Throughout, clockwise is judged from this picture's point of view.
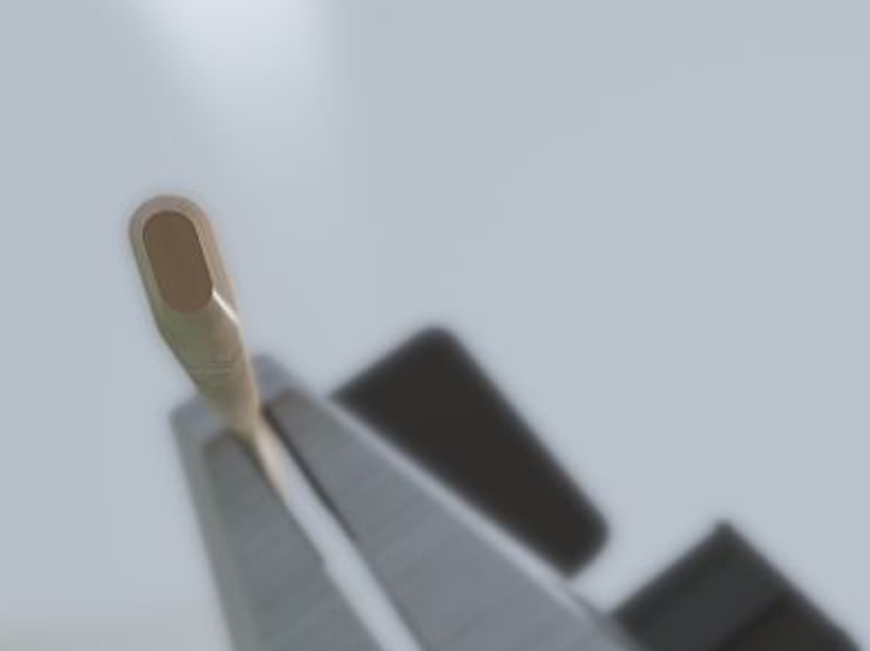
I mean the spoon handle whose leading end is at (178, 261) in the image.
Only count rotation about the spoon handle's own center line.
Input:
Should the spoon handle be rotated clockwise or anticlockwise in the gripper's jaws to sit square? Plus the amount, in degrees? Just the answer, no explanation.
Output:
anticlockwise, 19°

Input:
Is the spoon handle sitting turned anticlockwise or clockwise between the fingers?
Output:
clockwise
